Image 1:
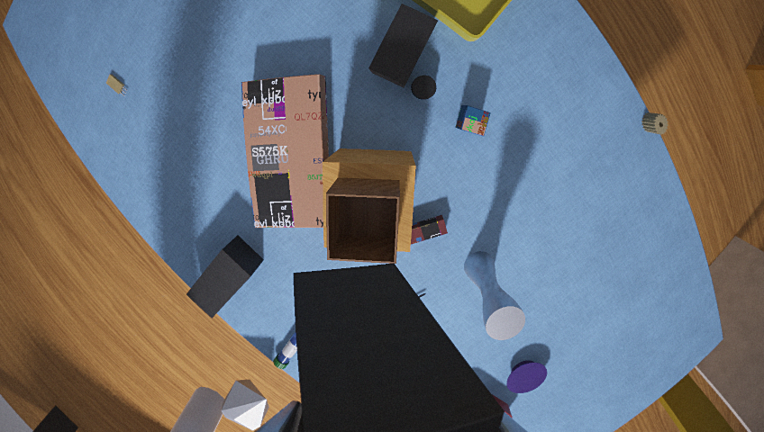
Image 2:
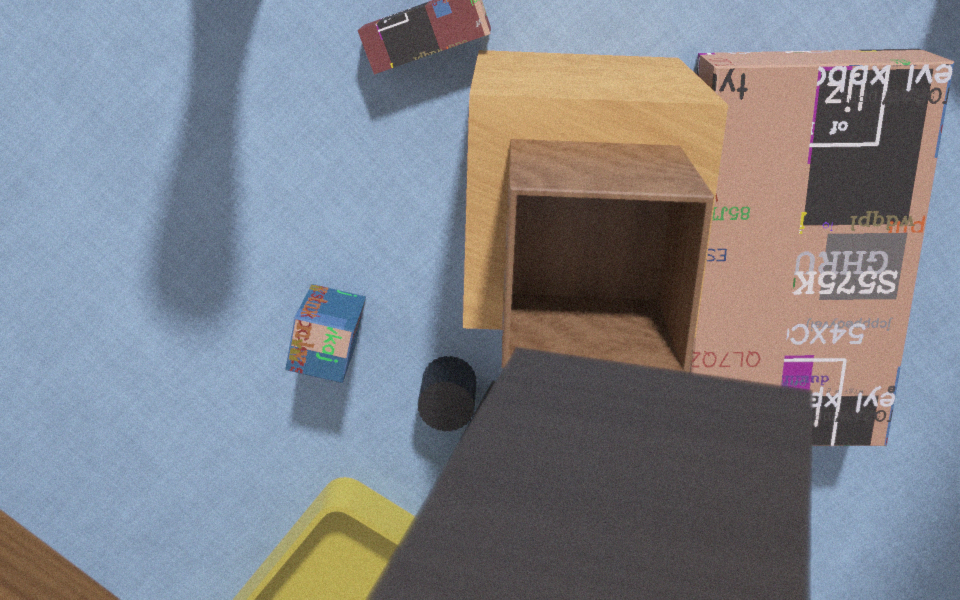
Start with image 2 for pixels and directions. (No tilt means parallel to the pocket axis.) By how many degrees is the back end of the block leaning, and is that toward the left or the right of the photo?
17°, toward the left.

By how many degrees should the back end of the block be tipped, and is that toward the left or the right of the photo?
17°, toward the right.

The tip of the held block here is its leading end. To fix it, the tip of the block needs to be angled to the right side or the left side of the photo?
It needs to be angled to the left side.

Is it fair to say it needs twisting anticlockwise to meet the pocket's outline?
No

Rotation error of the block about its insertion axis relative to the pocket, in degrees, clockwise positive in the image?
-2

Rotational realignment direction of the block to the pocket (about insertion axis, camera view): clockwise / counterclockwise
clockwise

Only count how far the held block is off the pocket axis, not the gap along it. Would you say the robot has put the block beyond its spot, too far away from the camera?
No
